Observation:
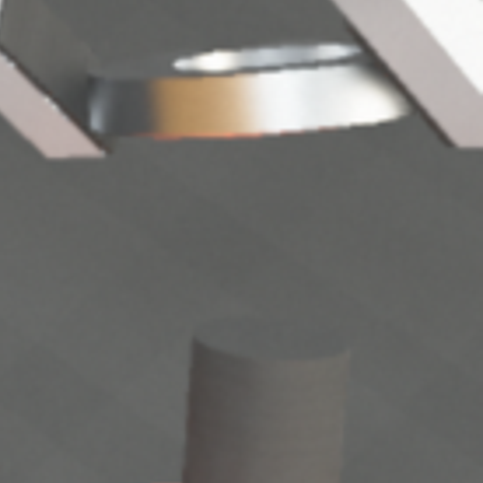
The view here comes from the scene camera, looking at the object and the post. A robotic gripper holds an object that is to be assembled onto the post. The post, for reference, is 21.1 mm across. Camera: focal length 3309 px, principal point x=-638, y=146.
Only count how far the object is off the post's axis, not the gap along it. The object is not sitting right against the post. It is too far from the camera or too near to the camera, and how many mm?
Too near to the camera, by 4 mm.
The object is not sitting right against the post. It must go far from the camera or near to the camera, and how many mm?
Far from the camera, by 4 mm.
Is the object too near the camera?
Yes
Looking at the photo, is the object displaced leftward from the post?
Yes
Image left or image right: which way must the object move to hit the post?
Image right
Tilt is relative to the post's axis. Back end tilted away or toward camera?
away
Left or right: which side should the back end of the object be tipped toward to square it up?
Right
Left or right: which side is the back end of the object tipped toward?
Left
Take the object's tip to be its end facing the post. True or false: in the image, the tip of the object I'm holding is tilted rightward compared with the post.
True
